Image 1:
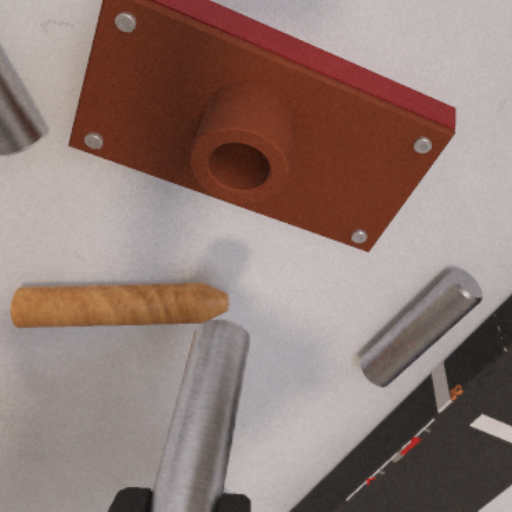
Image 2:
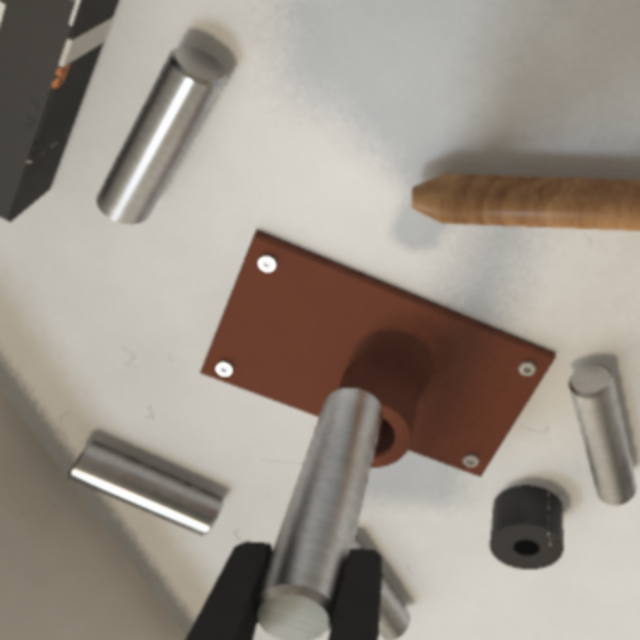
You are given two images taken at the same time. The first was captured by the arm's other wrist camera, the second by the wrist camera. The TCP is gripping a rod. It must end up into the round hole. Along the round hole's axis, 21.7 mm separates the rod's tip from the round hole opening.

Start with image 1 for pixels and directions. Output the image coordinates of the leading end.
(223, 333)

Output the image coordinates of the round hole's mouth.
(238, 168)

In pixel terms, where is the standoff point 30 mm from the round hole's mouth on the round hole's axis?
(209, 281)

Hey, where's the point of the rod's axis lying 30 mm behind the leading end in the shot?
(190, 480)

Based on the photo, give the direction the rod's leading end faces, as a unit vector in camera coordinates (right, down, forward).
[0.02, -0.64, 0.76]

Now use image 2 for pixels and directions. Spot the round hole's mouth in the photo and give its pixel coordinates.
(368, 436)

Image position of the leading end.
(353, 409)

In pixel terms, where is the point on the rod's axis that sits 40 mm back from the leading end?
(298, 600)

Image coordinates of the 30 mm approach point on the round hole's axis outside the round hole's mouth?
(342, 543)

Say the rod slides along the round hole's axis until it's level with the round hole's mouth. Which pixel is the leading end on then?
(372, 343)

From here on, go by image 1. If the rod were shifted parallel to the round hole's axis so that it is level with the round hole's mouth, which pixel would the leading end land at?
(241, 255)

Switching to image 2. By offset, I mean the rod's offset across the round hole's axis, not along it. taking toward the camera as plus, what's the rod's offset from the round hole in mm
+25.8 mm

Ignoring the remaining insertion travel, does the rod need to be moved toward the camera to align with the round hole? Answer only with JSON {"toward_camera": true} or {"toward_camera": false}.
{"toward_camera": false}
